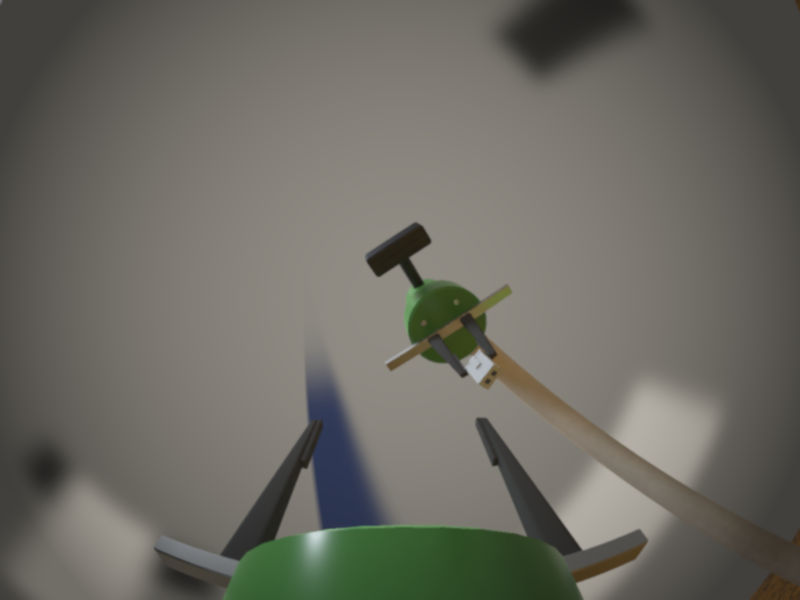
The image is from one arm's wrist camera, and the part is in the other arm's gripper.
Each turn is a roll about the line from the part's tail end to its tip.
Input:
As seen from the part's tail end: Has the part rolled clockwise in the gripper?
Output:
Yes

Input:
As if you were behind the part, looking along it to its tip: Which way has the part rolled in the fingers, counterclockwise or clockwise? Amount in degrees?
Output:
20.6° clockwise

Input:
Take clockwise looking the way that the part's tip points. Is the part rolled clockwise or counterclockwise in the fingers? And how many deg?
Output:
20.6° clockwise

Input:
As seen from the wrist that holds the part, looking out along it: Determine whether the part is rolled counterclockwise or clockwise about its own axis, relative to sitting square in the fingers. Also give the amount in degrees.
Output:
20.6° clockwise
